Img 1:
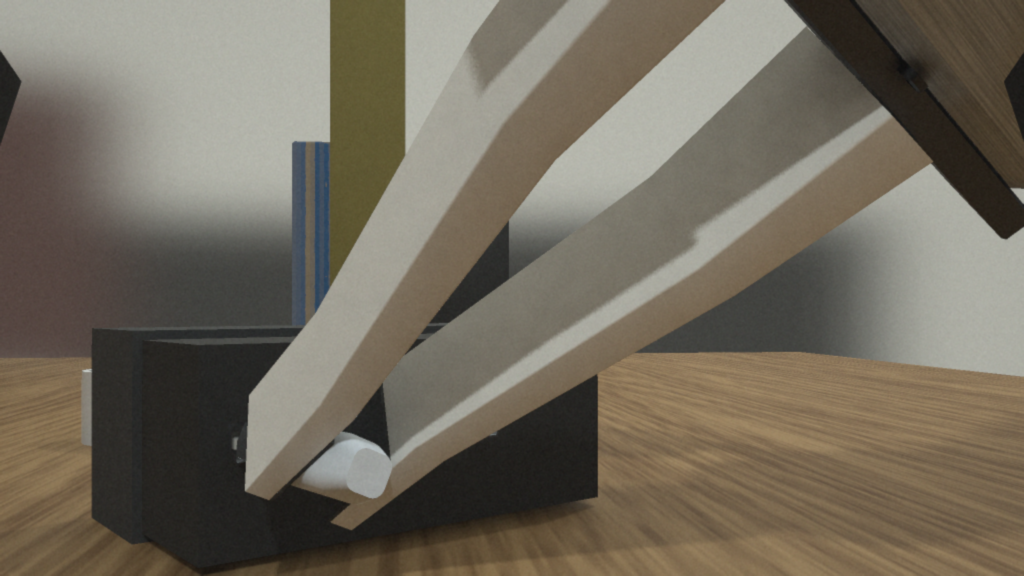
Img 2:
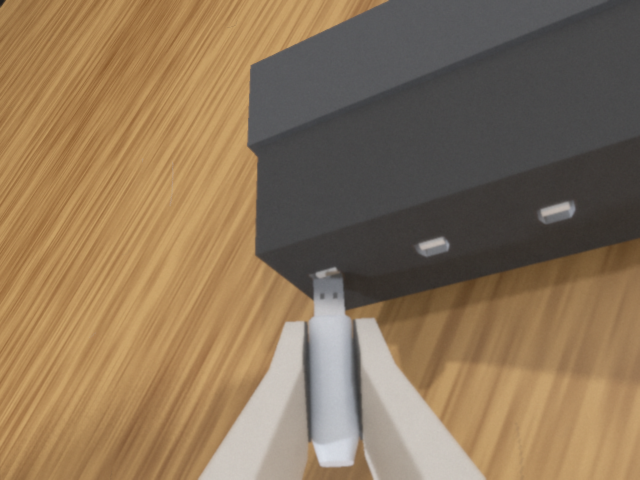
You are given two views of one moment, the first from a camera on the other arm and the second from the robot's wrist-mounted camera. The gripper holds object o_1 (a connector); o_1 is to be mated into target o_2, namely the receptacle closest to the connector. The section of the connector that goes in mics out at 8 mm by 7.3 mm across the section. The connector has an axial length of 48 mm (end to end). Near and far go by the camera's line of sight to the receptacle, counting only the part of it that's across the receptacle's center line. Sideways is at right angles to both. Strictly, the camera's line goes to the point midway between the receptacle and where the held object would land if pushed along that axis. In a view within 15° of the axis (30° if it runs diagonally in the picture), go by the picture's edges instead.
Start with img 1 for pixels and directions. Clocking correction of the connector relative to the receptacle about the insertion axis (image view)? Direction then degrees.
CCW 25.4 deg
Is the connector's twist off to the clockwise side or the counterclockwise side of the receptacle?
clockwise
